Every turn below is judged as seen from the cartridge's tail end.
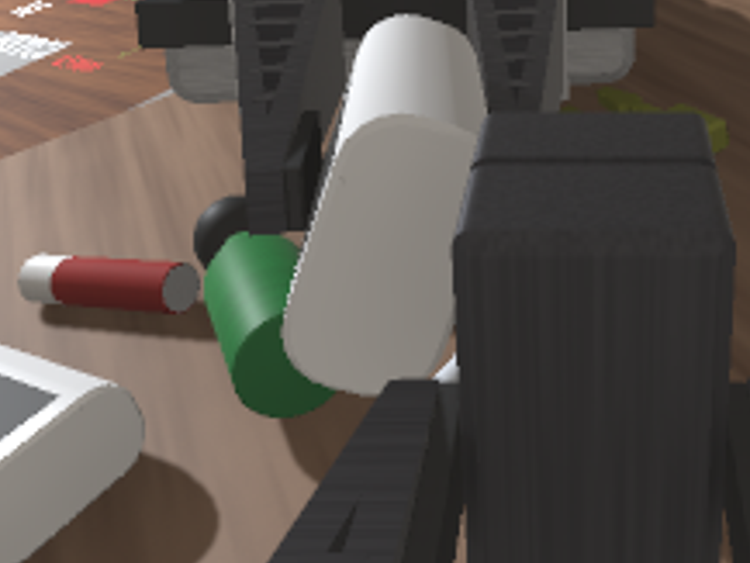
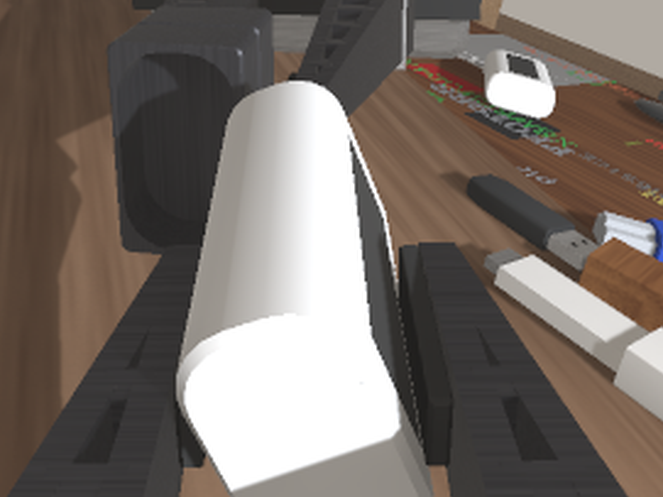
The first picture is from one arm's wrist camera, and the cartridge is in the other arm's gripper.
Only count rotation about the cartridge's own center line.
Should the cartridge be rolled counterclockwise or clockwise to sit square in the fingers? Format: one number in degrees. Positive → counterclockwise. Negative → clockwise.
-20

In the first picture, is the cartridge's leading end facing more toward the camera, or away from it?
toward

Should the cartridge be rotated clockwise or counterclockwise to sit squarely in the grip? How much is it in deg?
20 degrees clockwise
